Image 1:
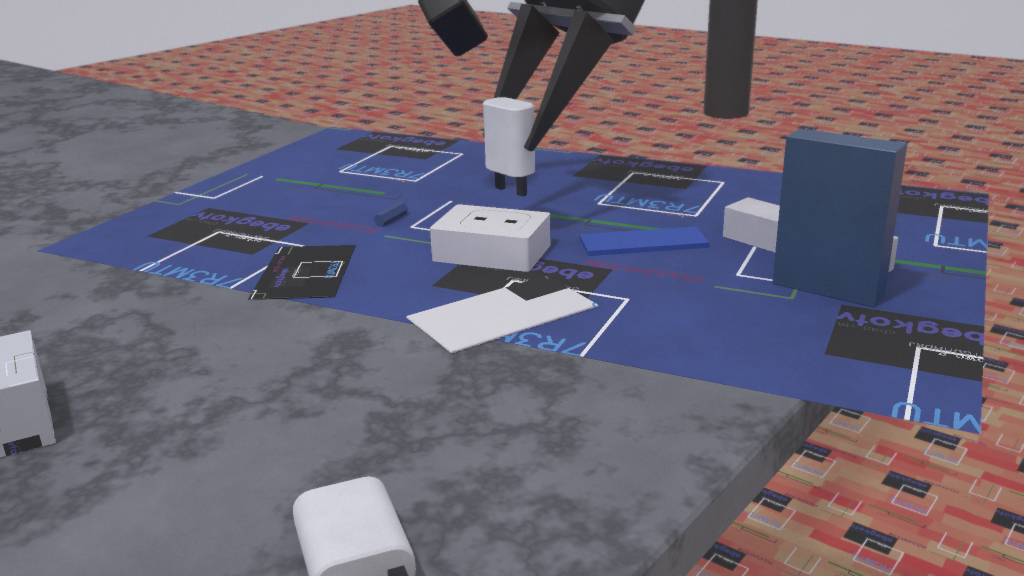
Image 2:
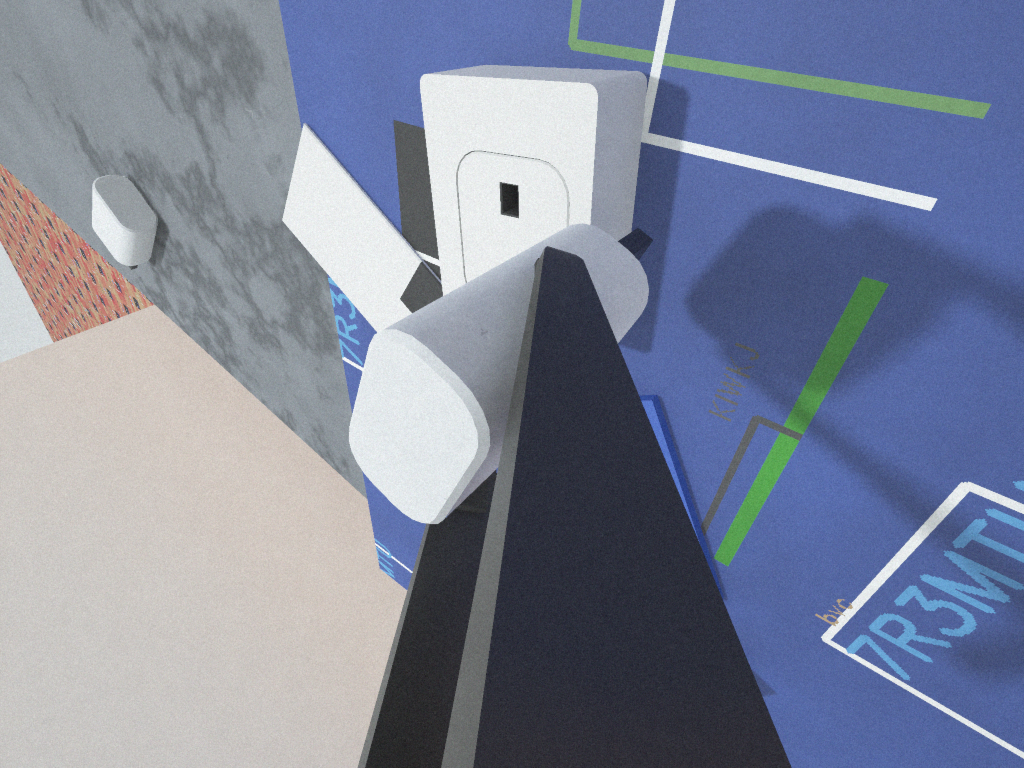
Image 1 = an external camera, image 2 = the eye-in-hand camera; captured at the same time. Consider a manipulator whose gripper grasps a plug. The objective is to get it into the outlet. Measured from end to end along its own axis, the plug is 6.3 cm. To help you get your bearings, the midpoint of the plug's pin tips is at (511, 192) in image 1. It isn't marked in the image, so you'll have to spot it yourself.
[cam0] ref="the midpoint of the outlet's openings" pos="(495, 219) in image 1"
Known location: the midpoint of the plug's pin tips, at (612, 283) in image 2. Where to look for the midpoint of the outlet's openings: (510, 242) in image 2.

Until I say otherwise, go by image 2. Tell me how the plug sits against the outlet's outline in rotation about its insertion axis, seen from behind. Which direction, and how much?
Clockwise, 28 degrees
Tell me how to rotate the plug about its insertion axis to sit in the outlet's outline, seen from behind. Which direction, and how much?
Counterclockwise, 28 degrees
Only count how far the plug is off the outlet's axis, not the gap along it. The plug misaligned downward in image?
Yes
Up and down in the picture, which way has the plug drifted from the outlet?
Down
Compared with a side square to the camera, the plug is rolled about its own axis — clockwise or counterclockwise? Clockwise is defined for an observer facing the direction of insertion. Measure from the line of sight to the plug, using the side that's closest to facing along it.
counterclockwise
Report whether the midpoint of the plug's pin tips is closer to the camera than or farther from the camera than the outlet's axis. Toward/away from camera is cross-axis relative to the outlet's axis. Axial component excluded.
closer
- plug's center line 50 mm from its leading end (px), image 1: (508, 122)
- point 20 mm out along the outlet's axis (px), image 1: (494, 191)
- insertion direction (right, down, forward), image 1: [0.03, 0.91, 0.41]
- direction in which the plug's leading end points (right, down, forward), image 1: [0.03, 0.91, 0.41]
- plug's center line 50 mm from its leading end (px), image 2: (464, 396)
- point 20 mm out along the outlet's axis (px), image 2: (460, 269)
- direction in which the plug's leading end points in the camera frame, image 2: [0.59, -0.48, 0.65]
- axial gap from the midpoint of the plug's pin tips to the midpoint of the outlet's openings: 0.009 m
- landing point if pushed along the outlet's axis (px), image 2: (629, 269)
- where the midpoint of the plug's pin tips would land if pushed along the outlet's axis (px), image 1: (511, 203)
